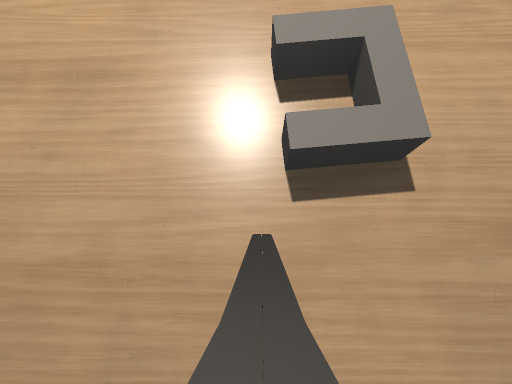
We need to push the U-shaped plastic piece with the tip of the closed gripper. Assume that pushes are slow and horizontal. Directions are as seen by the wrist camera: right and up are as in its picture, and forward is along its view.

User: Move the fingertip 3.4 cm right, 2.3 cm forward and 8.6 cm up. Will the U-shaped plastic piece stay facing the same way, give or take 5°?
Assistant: No.

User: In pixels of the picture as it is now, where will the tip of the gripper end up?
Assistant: (317, 89)
